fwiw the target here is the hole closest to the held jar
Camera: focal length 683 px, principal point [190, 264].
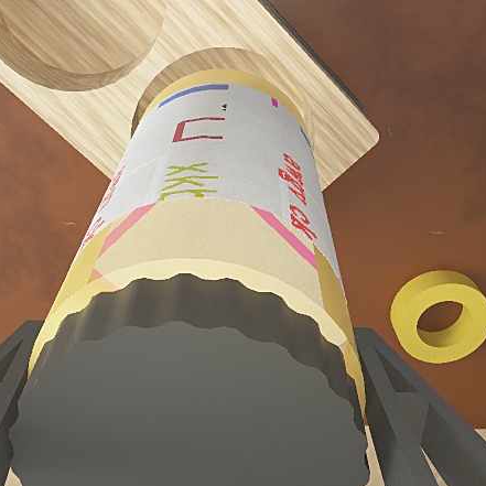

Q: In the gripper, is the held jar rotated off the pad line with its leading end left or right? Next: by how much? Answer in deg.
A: Right, 3.2°

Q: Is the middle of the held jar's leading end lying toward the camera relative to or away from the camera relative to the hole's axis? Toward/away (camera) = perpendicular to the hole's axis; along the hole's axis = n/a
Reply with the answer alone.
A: Toward

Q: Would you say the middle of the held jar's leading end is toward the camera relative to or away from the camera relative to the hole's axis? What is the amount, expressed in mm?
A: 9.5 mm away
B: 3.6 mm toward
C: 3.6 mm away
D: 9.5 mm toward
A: B

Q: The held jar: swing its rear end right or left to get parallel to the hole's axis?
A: Right

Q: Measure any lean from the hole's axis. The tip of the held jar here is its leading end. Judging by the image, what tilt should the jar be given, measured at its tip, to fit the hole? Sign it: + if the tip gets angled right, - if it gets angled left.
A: -3.4°

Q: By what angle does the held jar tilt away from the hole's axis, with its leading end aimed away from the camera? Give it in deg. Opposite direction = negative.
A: -1.8

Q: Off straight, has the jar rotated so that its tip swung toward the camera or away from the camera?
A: Toward the camera

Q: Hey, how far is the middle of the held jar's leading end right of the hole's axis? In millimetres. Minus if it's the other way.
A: -0.5
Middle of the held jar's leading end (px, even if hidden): [221, 155]
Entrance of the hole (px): [222, 142]
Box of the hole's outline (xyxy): [130, 47, 314, 225]
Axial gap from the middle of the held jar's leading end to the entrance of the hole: 25.9 mm
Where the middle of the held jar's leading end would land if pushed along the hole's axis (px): [220, 132]
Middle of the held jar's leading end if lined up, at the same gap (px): [224, 166]
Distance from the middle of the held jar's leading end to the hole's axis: 3.6 mm
